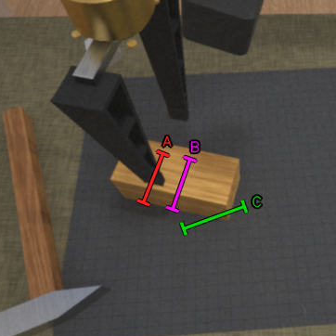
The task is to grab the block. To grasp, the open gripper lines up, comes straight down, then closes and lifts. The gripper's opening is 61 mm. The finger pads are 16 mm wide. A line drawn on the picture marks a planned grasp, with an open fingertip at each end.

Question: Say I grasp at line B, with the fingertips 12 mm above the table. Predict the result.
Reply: It's held firmly, and lifts cleanly.
